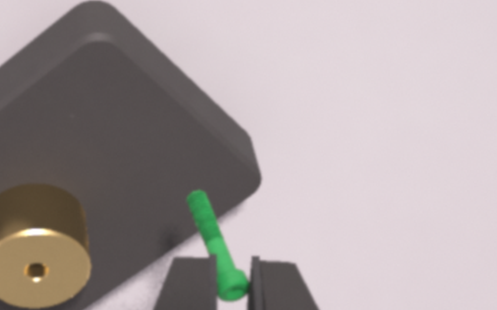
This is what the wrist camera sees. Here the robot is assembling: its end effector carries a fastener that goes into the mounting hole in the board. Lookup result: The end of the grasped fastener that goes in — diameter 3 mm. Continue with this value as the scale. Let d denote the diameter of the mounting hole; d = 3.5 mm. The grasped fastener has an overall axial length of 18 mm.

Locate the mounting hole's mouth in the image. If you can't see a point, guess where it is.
(36, 271)
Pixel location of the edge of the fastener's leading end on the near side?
(196, 190)
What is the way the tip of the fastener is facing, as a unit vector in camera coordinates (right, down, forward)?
[-0.28, -0.72, 0.63]
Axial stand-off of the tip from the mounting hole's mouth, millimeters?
8.8 mm
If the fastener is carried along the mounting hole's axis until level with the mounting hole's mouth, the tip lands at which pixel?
(188, 159)
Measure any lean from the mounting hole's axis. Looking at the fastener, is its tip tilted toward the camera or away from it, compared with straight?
toward
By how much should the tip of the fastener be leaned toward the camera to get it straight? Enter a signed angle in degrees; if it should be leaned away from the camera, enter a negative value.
-9.1°
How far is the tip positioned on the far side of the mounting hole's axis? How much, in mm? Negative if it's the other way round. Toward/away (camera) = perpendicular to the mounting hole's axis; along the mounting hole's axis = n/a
-19.6
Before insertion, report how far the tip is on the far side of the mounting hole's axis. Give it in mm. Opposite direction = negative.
-19.6
